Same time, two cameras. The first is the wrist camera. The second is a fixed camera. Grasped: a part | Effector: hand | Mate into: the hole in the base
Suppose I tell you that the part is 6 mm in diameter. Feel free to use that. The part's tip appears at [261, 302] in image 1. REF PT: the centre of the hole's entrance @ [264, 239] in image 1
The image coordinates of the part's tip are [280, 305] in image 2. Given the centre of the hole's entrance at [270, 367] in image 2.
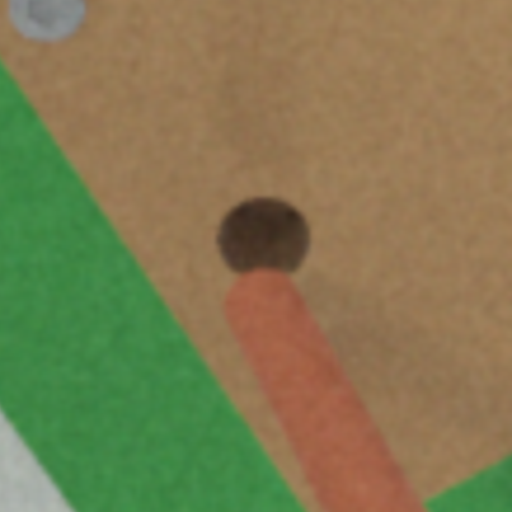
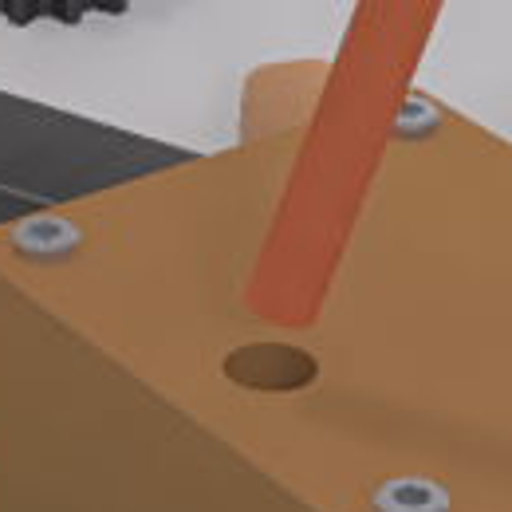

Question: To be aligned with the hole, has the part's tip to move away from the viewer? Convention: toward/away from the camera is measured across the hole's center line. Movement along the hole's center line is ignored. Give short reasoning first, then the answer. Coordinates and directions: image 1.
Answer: Image 1: tip at [261, 302], hole at [264, 239]
Image 2: tip at [280, 305], hole at [270, 367]
Let g be the gap along the axis, d the offset away from image 1's camera, and s the offset to the right in image 1
s ≈ 0.6 mm
In image 1 it looks 5.1 mm out along the axis: 0.34 g + 0.94 d = 5.1
In image 2 it looks 4.8 mm out along the axis: 0.85 g - 0.52 d - 0.01 s = 4.8
Solving: g = 7.3 mm, d = 2.8 mm
=> no

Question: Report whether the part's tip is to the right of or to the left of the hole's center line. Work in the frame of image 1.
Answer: right

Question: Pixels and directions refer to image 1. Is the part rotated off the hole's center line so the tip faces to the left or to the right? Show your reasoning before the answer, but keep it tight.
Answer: Tip at [261, 302]
30 mm back along its center line: [357, 480]
If it were straight, that would be at [233, 459]
The difference has a component of 126.5 px to the right
At about 14.88 px/mm, that's 126.5 / 14.88 = 8.5 mm
Its back end leans asin(8.5 / 30) = 16° that way, so its tip points to the left
=> left

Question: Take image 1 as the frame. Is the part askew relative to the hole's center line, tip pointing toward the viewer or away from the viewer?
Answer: toward
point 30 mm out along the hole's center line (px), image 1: [238, 379]
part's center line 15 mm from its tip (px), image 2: [342, 148]
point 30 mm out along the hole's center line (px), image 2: [282, 27]
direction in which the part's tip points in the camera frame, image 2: [-0.26, 0.79, 0.55]
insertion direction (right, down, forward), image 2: [0.02, 0.86, 0.51]
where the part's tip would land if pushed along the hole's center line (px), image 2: [277, 385]
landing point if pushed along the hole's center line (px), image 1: [266, 271]
